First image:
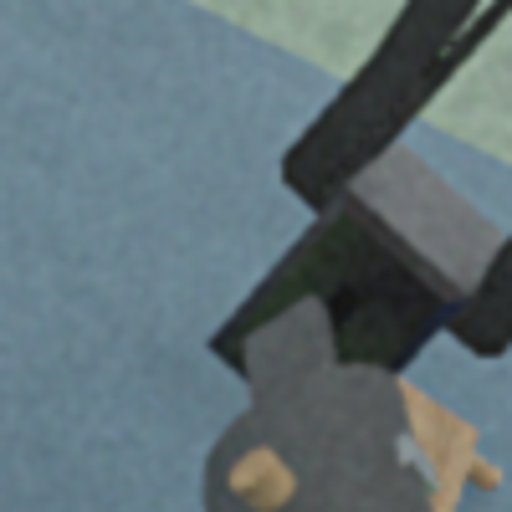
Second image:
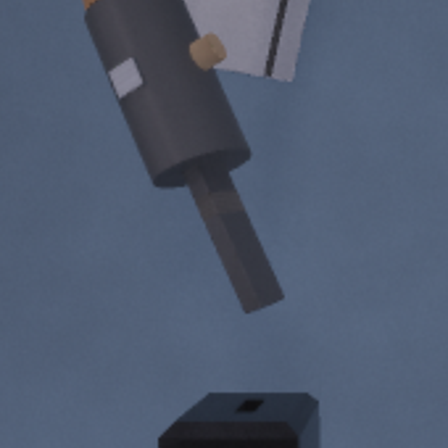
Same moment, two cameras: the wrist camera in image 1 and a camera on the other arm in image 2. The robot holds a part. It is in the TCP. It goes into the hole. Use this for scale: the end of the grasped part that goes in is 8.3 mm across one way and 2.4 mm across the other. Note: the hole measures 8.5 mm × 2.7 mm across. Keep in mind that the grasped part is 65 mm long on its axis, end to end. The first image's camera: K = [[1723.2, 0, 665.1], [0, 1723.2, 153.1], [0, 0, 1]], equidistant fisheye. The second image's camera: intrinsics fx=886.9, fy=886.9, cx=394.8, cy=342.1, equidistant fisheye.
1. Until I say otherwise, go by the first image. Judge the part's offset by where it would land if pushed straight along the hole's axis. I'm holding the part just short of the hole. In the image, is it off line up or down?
up

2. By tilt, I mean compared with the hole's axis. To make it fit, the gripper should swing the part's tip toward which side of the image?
Right

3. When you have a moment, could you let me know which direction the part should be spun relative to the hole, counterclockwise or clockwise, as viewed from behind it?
Counterclockwise

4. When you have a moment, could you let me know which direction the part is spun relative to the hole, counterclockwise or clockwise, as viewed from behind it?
Clockwise

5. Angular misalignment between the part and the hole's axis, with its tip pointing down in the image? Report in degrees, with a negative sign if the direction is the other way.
-17.5

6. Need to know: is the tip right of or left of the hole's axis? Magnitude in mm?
Left, 1.3 mm

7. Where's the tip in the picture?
(285, 324)

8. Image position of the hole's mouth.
(326, 323)

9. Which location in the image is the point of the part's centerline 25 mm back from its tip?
(308, 482)

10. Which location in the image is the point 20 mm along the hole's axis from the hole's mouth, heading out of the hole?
(282, 374)

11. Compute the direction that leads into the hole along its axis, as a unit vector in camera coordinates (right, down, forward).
[0.01, -0.13, 0.99]

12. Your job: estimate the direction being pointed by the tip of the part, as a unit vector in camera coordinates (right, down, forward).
[-0.26, -0.42, 0.87]

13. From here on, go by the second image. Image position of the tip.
(266, 306)

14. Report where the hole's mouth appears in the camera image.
(249, 405)

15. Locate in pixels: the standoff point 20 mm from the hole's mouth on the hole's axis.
(244, 249)

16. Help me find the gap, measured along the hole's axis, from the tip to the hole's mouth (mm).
12.8 mm

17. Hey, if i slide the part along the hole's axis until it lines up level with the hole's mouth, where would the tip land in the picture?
(269, 407)

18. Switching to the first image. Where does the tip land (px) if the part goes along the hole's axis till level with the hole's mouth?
(313, 295)
